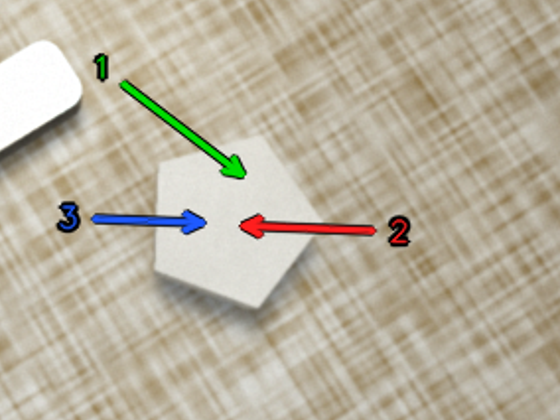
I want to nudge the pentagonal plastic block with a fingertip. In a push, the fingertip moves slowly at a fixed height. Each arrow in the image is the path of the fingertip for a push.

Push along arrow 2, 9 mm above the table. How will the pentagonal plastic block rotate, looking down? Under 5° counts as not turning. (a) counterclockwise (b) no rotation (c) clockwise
b
